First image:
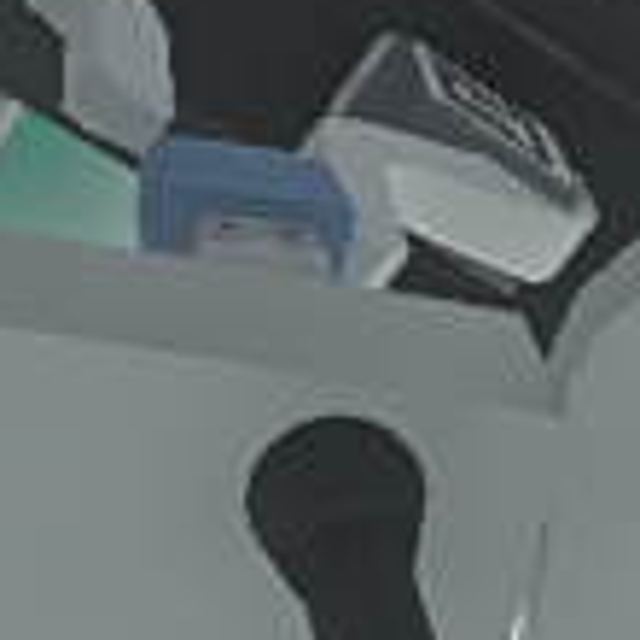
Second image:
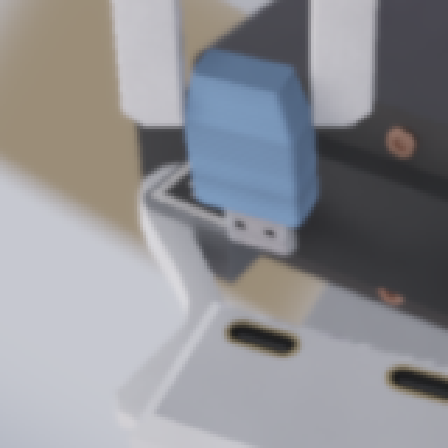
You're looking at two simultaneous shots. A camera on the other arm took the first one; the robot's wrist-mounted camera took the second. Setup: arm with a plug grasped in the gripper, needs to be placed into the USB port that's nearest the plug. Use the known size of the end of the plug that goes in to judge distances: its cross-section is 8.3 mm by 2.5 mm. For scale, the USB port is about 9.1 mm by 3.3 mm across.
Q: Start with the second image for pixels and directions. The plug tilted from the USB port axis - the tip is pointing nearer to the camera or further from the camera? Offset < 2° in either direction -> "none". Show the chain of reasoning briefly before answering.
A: Tip at (261, 241)
20 mm back along its center line: (247, 109)
If it were straight, that would be at (253, 100)
The difference has a component of 8.4 px nearer to the camera
At about 5.65 px/mm, that's 8.4 / 5.65 = 1.5 mm
Its tail end leans asin(1.5 / 20) = 4° that way, so its tip points further from the camera
So: further
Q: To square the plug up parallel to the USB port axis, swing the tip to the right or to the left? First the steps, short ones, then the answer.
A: Tip at (261, 241)
20 mm back along its center line: (247, 109)
If it were straight, that would be at (253, 100)
The difference has a component of 7.2 px to the left
At about 9.66 px/mm, that's 7.2 / 9.66 = 0.7 mm
Its tail end leans asin(0.7 / 20) = 2° that way, so its tip points to the right
So: left
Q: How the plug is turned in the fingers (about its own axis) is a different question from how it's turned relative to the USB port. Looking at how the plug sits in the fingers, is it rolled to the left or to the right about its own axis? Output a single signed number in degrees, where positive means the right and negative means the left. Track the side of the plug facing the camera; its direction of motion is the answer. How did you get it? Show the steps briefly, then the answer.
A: Across its tip, its midline runs from (229, 232) to (294, 250)
Square in the fingers, that would run from (226, 242) to (297, 239)
So it's rolled about 24° to the left
So: -24
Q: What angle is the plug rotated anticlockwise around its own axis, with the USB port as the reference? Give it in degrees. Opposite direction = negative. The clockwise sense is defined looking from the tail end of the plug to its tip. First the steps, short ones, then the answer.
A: Across its tip, its midline runs from (229, 232) to (294, 250)
Matched to the USB port, that would run from (229, 232) to (294, 249)
So it's rolled about 1° clockwise
So: -1
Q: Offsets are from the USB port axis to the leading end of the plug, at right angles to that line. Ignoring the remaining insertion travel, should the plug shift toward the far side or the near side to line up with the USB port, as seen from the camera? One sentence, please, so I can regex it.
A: It should shift toward the far side.
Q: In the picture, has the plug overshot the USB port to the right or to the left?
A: It has overshot to the right.
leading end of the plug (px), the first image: (259, 264)
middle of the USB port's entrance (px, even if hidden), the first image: (305, 369)
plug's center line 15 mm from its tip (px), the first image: (240, 207)
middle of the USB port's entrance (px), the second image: (262, 338)
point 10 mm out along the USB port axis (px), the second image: (258, 282)
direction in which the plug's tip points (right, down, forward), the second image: [0.05, 0.74, 0.67]
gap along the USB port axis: 17.8 mm
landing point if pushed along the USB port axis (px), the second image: (268, 343)
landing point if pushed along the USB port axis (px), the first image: (283, 376)
